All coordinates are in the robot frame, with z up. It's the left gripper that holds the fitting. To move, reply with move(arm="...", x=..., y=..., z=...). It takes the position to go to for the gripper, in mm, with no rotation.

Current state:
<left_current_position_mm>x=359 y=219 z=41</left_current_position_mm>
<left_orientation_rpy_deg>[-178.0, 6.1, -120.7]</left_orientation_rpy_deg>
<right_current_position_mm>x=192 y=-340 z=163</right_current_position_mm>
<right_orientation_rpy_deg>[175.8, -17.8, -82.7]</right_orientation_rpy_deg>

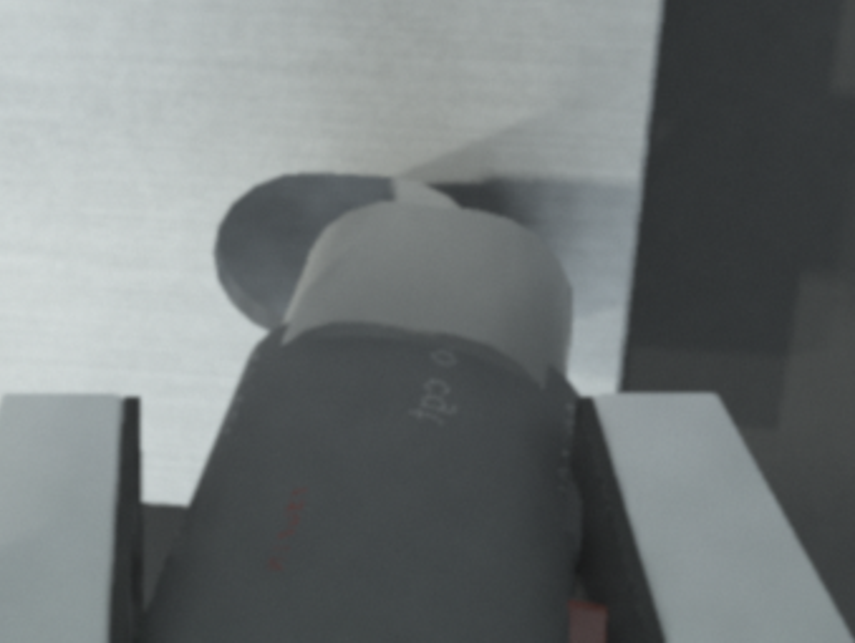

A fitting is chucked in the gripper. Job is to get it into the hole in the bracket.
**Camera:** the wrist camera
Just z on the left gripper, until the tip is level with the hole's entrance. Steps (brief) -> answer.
Now at x=359 y=219 z=41
Move by x=0 y=0 z=-3
x: 359 + 0 = 359
y: 219 + 0 = 219
z: 41 - 3 = 38
Answer: move(arm="left", x=359, y=219, z=38)
